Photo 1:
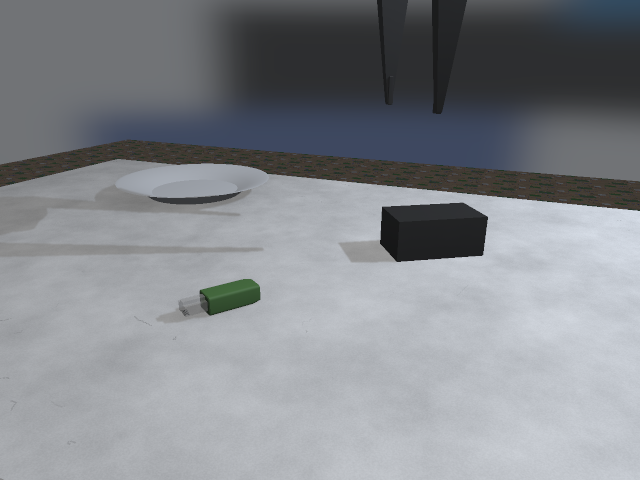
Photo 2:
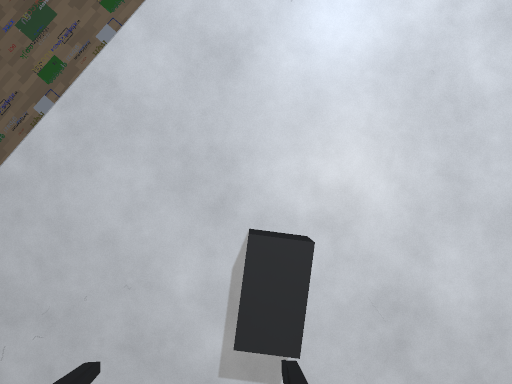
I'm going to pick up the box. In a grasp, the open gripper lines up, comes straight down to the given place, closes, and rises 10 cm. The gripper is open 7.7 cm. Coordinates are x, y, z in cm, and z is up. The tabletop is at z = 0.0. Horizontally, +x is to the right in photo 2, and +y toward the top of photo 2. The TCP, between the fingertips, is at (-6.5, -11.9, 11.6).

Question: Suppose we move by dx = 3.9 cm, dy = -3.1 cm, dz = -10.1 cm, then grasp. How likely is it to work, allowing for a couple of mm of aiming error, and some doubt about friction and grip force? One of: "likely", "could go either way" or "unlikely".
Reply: could go either way
